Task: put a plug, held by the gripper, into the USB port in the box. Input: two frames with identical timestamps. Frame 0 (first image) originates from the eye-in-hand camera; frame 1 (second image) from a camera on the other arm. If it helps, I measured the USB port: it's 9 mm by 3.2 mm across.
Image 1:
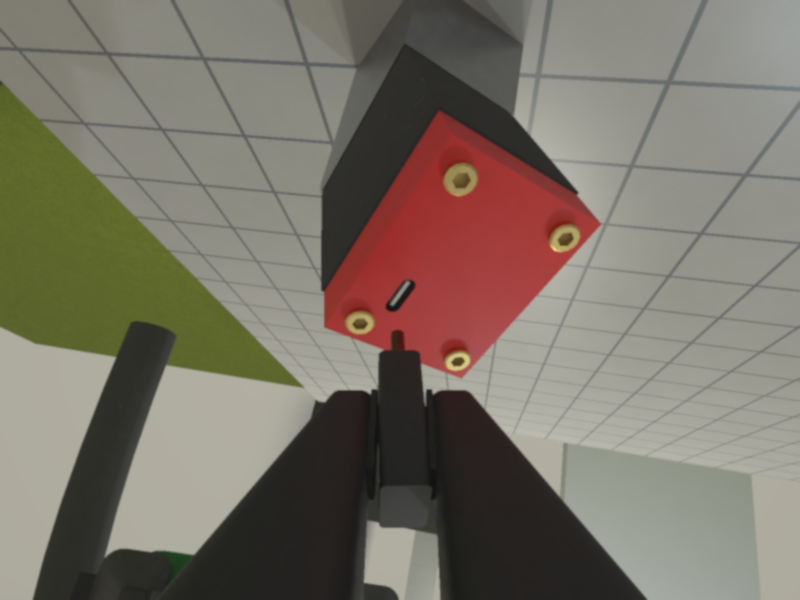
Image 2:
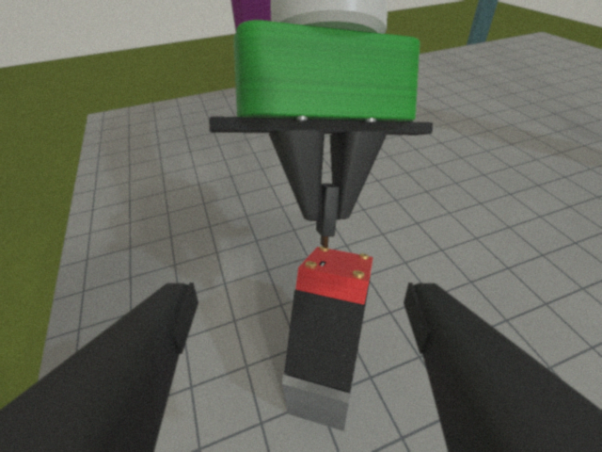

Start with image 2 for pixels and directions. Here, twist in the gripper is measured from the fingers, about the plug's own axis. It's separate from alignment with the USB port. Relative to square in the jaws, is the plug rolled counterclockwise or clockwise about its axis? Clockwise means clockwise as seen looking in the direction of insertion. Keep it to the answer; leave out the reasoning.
Clockwise

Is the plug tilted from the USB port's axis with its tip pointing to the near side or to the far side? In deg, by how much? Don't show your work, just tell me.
Far side, 4 degrees

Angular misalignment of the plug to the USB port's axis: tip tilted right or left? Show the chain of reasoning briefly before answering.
Tip at (323, 245)
30 mm back along its center line: (328, 190)
If it were straight, that would be at (331, 190)
The difference has a component of 2.9 px left
At about 1.95 px/mm, that's 2.9 / 1.95 = 1.5 mm
Its rear end leans asin(1.5 / 30) = 3° that way, so its tip points right
So: Right

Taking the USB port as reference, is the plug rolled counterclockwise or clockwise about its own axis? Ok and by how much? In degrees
Counterclockwise, 30 degrees

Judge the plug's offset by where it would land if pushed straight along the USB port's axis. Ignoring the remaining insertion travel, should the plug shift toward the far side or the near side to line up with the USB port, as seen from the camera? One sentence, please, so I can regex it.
It should shift toward the far side.

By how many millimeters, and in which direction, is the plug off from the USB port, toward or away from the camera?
3.6 mm toward the camera
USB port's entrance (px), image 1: (400, 296)
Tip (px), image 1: (396, 344)
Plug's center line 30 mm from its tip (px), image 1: (403, 490)
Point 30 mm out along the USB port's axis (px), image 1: (422, 409)
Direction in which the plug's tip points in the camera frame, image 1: [-0.04, -0.65, 0.75]
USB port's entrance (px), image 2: (322, 263)
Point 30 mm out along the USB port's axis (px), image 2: (330, 210)
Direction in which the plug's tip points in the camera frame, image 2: [-0.06, 0.96, 0.28]
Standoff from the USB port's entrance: 11.0 mm
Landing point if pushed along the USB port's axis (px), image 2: (321, 265)
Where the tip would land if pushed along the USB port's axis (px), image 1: (391, 308)
